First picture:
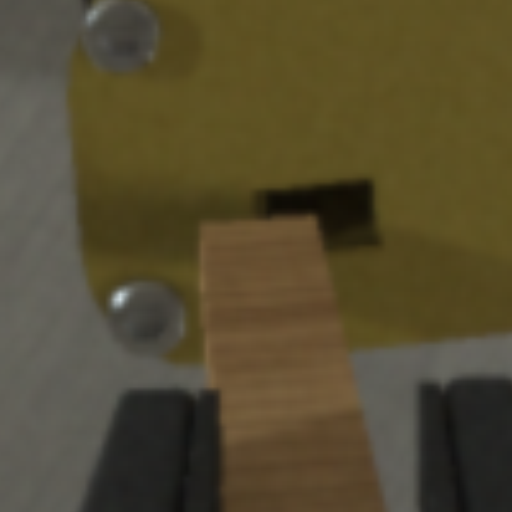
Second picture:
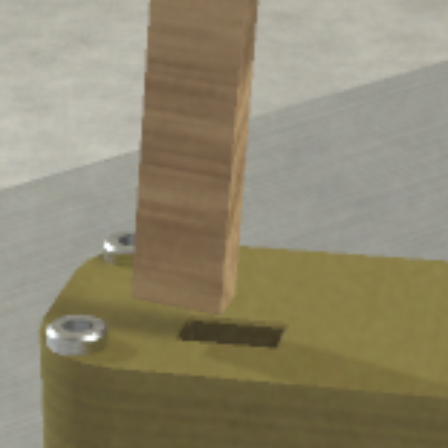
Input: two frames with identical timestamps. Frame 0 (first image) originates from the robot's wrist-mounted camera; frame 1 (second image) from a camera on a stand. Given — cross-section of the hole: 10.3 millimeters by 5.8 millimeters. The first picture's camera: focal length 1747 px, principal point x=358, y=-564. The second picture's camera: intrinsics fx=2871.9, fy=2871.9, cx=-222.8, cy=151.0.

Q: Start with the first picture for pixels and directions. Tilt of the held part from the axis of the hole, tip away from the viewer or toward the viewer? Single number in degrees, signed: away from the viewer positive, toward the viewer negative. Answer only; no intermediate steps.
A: 0

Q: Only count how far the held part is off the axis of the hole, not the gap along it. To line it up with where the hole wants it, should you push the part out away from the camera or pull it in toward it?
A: Pull in

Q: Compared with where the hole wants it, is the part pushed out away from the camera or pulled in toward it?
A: Pushed out

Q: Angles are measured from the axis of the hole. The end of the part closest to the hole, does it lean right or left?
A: It leans left.

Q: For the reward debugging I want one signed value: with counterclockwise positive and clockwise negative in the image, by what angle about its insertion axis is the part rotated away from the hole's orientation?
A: -4°

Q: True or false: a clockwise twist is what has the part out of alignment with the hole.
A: True
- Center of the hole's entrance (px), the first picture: x=318, y=220
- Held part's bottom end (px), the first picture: x=258, y=252
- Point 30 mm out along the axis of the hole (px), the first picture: x=323, y=392
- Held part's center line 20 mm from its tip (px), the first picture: x=276, y=366
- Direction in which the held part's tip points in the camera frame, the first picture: [-0.12, 0.03, 0.99]
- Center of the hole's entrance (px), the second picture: x=233, y=331
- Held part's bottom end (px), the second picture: x=183, y=296
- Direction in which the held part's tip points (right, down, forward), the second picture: [-0.01, 0.92, 0.39]
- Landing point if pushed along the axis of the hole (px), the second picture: x=183, y=329
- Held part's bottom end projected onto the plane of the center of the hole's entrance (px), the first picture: x=259, y=233
